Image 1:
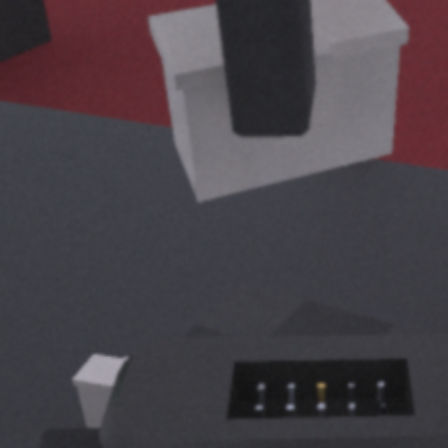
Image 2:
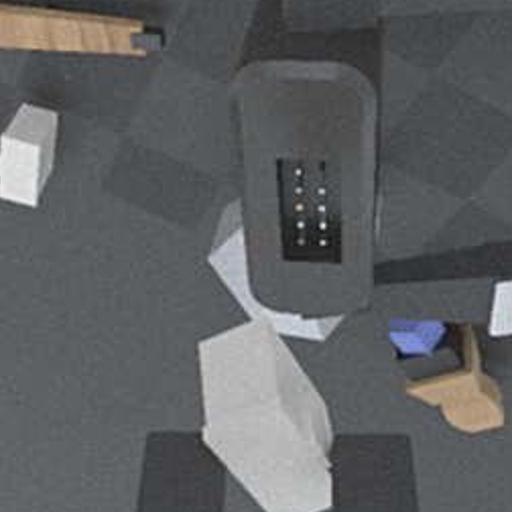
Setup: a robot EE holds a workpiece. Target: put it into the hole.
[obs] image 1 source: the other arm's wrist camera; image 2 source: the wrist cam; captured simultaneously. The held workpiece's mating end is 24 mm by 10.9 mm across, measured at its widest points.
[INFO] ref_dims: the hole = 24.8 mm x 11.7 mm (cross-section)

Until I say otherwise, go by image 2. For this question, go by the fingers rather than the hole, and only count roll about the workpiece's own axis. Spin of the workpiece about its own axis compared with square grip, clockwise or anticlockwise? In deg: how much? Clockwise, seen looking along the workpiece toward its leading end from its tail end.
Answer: Anticlockwise, 25°

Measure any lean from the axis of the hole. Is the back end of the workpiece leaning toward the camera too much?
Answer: Yes

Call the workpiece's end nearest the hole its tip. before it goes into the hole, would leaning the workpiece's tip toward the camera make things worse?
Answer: no

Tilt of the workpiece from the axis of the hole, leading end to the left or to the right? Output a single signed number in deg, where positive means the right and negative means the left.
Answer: -15

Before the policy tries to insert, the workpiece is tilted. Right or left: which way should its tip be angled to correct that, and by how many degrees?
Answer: Right, 15 degrees

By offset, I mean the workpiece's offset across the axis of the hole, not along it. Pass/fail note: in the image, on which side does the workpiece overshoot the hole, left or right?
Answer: Left

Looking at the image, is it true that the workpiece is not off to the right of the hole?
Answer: Yes

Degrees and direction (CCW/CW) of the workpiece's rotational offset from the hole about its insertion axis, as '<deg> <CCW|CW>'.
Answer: 21 CCW

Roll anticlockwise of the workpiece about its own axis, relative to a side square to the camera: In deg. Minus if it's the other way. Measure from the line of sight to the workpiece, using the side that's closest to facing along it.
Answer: 18

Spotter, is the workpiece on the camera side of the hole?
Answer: No

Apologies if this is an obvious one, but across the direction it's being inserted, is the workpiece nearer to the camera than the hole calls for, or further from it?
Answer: further
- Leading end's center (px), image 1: (283, 150)
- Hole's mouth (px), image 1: (321, 387)
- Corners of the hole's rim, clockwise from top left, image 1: (234, 361), (407, 358), (415, 415), (226, 419)
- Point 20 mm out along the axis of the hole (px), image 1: (319, 264)
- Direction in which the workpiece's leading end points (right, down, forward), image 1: [-0.03, 0.73, 0.68]
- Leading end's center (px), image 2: (264, 373)
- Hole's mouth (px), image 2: (310, 213)
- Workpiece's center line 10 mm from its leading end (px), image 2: (273, 425)
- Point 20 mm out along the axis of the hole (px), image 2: (298, 291)
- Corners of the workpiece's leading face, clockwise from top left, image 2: (198, 341), (265, 314), (324, 401), (264, 425)
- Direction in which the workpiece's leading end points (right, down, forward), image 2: [-0.17, -0.61, 0.78]
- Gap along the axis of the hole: 34.0 mm
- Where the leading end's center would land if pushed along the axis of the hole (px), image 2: (290, 230)
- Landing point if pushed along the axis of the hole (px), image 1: (290, 369)

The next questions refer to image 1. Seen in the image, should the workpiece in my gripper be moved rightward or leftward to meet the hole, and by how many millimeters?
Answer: Rightward, 4.2 mm
